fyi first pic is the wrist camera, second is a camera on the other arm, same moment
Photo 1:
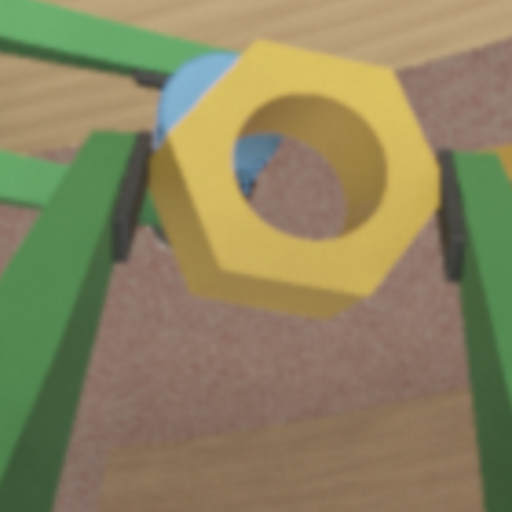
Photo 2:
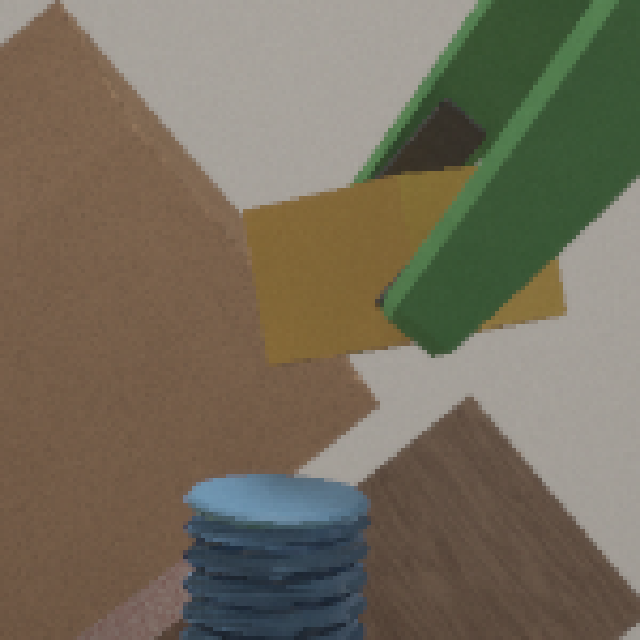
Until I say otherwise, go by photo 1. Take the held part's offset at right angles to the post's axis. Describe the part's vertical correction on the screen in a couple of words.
Move it up
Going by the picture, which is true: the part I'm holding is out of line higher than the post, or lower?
lower
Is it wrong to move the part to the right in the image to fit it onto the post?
Yes
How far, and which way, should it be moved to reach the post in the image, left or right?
6.3 mm left
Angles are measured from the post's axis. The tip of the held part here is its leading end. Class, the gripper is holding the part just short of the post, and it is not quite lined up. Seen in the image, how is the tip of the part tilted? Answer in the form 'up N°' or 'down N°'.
down 9.7°
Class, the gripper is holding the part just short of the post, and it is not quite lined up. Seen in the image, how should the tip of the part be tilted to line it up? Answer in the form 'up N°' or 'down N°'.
up 9.7°
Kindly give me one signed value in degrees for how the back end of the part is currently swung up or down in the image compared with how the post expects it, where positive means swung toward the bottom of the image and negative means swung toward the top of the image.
-9.7°
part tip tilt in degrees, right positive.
-10.4
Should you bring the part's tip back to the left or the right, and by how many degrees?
The right, 10.4°
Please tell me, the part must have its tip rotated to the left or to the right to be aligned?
To the right.
